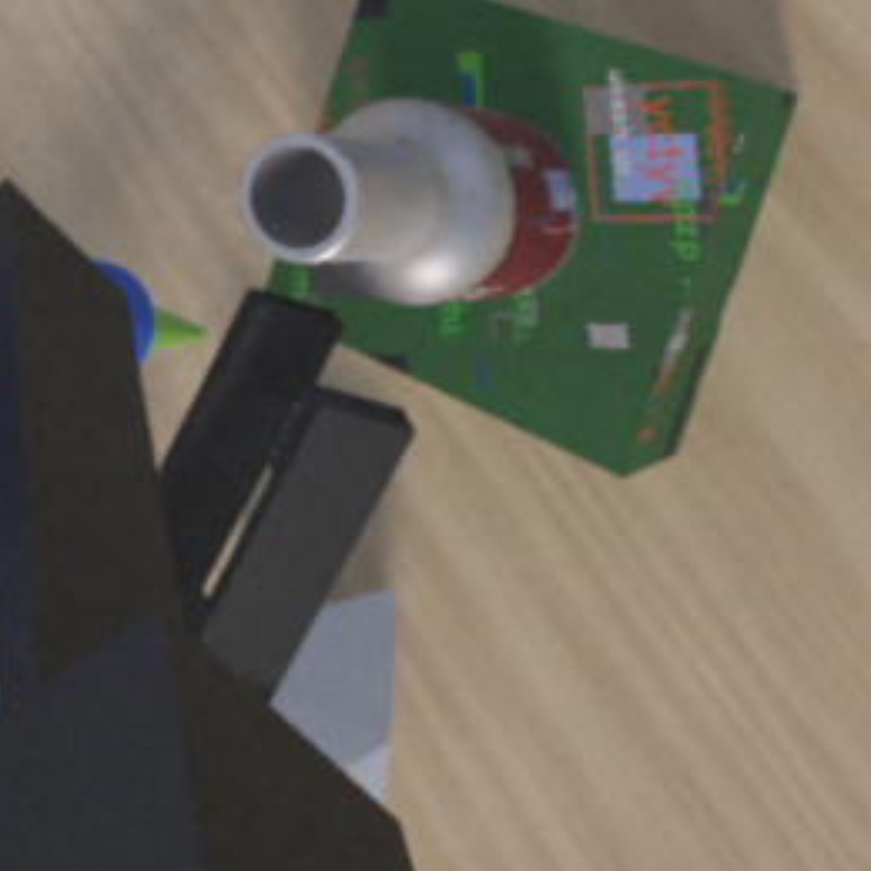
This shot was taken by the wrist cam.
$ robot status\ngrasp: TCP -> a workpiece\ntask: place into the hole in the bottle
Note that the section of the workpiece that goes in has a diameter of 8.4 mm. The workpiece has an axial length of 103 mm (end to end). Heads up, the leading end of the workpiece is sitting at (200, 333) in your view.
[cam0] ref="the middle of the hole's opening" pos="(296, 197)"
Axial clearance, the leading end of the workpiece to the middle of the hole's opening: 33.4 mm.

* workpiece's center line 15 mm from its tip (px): (154, 328)
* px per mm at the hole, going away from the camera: 6.3
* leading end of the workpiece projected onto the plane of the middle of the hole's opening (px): (309, 321)
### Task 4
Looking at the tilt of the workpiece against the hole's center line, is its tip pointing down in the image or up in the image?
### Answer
down
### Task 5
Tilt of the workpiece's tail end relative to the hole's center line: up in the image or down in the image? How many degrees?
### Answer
5 degrees up
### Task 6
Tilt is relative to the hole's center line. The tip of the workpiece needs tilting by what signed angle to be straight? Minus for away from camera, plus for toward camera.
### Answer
+7°
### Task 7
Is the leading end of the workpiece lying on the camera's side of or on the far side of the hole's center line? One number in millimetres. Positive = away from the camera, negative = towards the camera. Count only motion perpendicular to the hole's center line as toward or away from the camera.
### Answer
-0.2
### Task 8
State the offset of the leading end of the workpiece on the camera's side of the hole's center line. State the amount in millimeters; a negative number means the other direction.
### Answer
0.2
